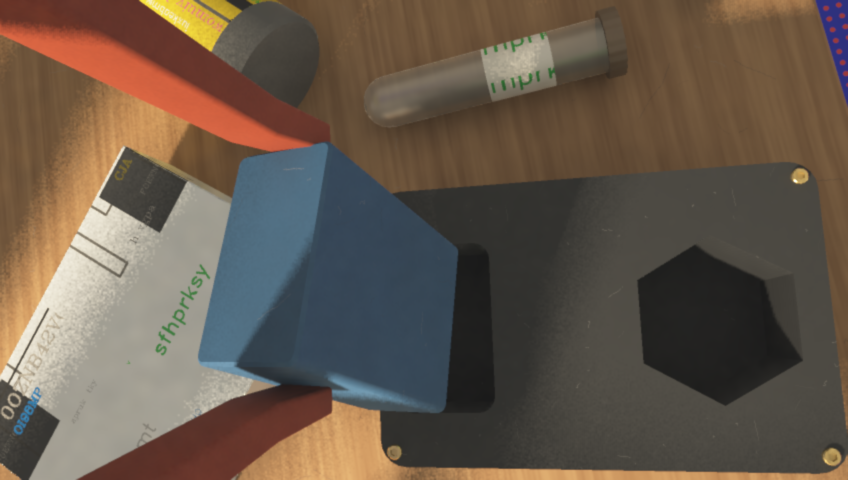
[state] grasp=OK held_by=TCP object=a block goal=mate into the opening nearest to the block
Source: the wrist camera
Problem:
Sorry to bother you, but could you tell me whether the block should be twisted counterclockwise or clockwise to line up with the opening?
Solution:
Counterclockwise

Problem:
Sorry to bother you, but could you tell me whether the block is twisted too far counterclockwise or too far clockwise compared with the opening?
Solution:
Clockwise

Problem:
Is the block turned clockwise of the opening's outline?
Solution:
Yes.

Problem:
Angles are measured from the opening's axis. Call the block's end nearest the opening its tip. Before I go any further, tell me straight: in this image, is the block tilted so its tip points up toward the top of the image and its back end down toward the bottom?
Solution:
No

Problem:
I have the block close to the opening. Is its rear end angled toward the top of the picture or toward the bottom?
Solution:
Top

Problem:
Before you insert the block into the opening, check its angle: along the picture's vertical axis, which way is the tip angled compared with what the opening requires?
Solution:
Down

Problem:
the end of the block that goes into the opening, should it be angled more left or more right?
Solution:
left

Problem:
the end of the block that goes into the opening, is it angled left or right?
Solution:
right

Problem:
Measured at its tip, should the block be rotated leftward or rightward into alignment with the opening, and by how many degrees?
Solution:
Leftward, 15°

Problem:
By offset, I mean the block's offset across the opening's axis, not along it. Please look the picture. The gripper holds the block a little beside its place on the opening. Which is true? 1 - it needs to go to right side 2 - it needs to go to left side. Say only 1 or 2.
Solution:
1
